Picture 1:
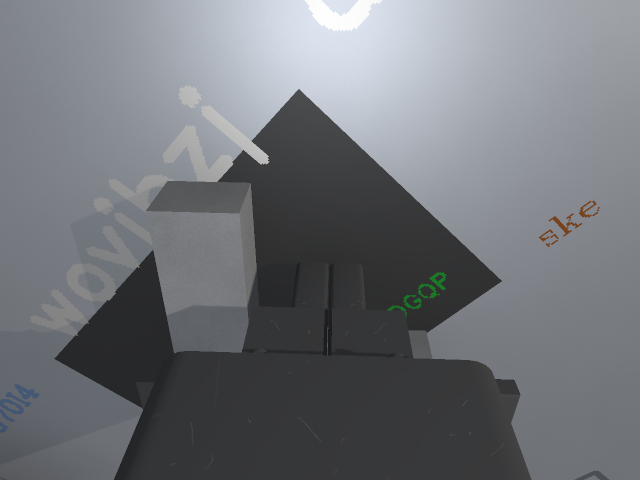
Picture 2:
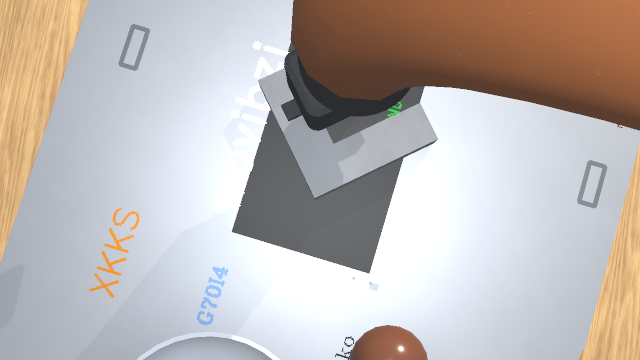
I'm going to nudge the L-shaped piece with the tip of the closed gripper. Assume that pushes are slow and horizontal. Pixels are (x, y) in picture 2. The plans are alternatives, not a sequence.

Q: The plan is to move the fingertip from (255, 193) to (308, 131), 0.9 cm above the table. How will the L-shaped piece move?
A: It slides, and turns clockwise by about 10° (seen from above).

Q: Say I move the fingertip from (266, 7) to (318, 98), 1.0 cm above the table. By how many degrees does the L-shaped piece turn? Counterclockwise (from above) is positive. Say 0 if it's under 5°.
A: 0

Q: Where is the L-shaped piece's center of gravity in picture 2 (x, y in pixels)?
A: (338, 137)

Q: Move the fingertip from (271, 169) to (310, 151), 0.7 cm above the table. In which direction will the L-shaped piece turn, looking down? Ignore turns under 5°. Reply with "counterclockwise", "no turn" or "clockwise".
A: no turn

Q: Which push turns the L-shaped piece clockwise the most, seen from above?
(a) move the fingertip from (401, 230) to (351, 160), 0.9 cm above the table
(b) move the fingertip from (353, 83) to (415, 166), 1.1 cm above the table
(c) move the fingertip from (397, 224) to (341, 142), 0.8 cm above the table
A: (b)

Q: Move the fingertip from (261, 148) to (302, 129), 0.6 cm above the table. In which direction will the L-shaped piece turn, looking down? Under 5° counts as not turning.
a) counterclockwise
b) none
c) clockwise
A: c
